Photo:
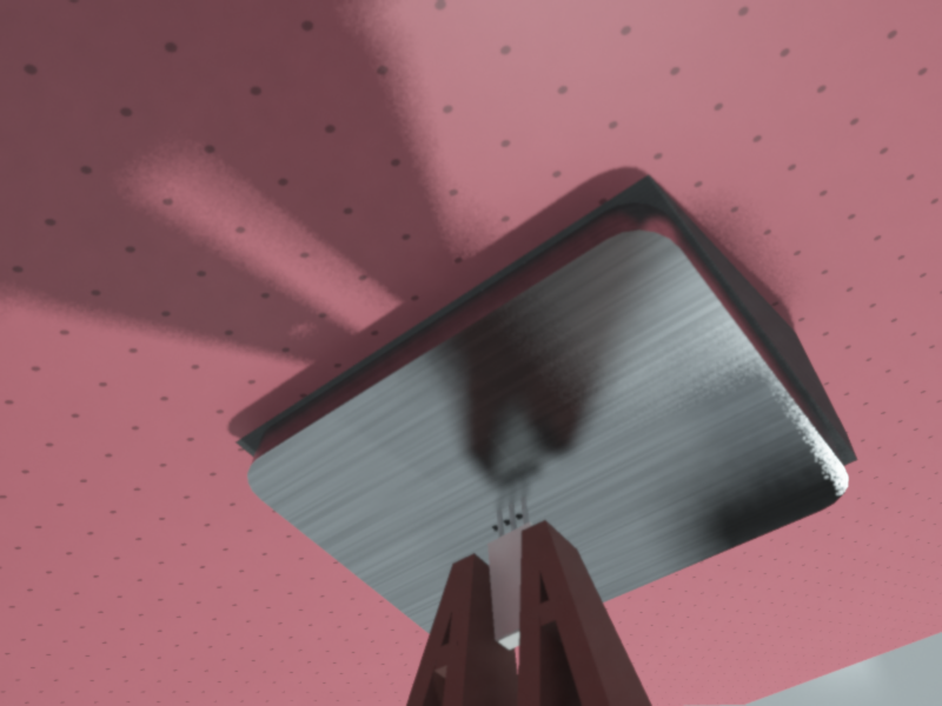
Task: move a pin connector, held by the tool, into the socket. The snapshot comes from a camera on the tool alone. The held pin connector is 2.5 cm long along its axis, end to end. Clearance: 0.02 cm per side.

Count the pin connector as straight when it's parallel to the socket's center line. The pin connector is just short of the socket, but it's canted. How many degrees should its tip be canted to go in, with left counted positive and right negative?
-7°

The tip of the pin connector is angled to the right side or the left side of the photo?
It is angled to the left side.

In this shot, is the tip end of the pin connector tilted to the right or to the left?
It's tilted to the left.

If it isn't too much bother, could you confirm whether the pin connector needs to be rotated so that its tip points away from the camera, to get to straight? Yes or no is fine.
Yes

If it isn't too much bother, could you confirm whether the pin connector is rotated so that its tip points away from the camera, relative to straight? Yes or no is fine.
No

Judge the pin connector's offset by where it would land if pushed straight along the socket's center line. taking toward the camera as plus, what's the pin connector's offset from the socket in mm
+4.7 mm

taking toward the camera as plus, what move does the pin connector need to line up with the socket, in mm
-4.7 mm

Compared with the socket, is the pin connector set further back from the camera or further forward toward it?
Further forward
